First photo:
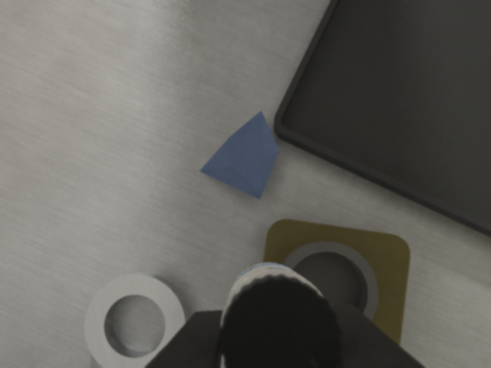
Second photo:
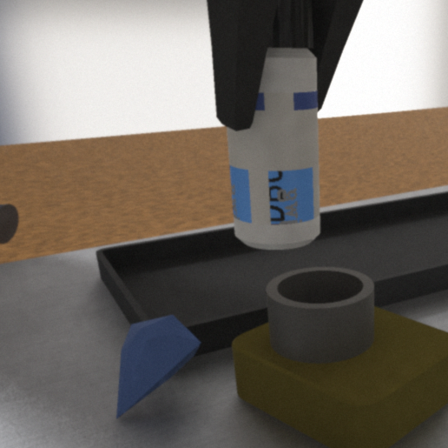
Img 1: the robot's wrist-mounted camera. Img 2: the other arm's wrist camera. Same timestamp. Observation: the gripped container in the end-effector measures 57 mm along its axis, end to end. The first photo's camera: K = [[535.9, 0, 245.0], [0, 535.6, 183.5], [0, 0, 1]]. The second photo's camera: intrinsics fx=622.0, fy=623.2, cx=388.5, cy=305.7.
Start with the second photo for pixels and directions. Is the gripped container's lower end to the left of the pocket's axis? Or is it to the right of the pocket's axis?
left

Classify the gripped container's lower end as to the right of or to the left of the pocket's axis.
left

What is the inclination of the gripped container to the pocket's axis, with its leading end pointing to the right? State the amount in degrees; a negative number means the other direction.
-1

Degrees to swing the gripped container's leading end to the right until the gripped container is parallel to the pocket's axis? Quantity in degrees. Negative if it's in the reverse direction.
1

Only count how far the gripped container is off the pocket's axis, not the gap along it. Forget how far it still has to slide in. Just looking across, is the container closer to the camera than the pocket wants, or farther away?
closer

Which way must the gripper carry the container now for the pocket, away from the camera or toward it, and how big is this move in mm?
Away from the camera, 14 mm.

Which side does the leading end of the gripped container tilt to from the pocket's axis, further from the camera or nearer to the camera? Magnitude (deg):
nearer, 2°

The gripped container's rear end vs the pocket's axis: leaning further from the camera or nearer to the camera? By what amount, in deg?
further, 2°
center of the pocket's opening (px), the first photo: [326, 292]
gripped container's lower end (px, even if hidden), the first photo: [268, 301]
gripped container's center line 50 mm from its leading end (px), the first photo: [278, 333]
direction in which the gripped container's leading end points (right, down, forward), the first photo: [0.01, 0.11, 0.99]
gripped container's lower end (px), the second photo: [278, 239]
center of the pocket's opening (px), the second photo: [320, 286]
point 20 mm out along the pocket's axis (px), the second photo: [317, 218]
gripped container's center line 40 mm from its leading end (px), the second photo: [270, 70]
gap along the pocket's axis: 19 mm
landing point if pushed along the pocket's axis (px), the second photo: [283, 308]
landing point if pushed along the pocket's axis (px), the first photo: [268, 294]

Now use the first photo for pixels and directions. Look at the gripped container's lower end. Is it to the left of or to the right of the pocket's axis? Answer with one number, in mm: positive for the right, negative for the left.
-18

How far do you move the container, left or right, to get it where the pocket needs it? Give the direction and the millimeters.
18 mm right

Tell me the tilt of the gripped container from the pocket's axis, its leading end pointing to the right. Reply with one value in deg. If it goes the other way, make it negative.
-2

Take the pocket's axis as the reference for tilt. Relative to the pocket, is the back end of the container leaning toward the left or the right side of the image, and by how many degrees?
Toward the right side, 2 degrees
